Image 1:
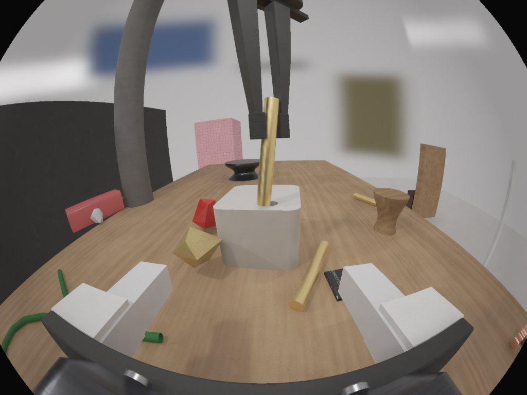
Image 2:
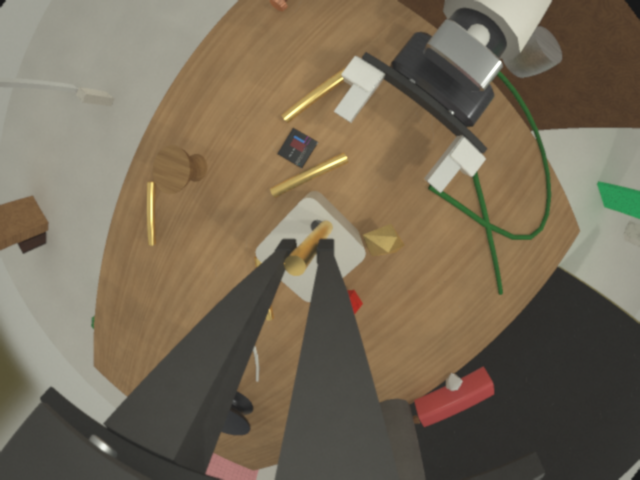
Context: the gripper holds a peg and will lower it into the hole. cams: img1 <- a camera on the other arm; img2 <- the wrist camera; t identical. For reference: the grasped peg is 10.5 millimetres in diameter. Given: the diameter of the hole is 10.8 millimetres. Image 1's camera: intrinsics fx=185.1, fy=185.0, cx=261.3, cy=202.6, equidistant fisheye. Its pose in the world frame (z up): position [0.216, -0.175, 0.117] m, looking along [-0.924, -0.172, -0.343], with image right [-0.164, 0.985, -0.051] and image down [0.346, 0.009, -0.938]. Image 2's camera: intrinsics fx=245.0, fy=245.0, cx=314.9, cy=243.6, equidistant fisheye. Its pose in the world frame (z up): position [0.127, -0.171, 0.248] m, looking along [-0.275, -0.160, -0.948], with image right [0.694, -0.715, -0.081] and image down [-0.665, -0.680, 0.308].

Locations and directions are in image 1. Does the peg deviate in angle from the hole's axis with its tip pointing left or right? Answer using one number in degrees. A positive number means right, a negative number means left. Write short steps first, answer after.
Tip at (263,204)
50 mm back along its center line: (269,135)
If it were straight, that would be at (259,134)
The difference has a component of 9.1 px right
At about 1.46 px/mm, that's 9.1 / 1.46 = 6.2 mm
Its tail end leans asin(6.2 / 50) = 7° that way, so its tip points left
Answer: -7
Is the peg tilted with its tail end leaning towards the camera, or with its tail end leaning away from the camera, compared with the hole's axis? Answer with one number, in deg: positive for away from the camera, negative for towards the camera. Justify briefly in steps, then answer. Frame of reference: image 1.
If it were straight, the peg would be seen about 70° from end-on
It's seen about 74° from end-on
Its tail end leans 74 - 70 = 4° away from the camera, so its tip points towards the camera
Answer: 4
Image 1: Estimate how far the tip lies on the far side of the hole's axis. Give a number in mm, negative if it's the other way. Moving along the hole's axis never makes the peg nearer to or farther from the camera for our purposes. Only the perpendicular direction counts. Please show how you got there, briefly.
Image 1: tip at (263,204), hole at (270,203)
Image 2: tip at (326,227), hole at (317,226)
Let g be the gap along the axis, d the offset away from image 1's camera, and s the offset to the right in image 1
s ≈ -5.3 mm
In image 1 it looks -0.4 mm out along the axis: 0.94 g + 0.35 d + 0.01 s = -0.4
In image 2 it looks -1.4 mm out along the axis: 0.25 g + 0.91 d - 0.32 s = -1.4
Solving: g = 1.0 mm, d = -3.7 mm
Answer: -3.7
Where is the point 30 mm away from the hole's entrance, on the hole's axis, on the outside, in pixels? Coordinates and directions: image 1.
(269,163)
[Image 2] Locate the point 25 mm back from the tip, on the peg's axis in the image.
(318,236)
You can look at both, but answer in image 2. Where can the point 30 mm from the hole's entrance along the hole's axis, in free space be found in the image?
(314,237)
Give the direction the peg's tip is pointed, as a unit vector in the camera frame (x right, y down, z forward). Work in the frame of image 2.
[0.23, -0.30, 0.93]
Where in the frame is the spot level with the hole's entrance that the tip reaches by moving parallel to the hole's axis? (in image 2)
(326,226)
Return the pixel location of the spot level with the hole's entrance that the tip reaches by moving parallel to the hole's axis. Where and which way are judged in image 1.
(263,205)
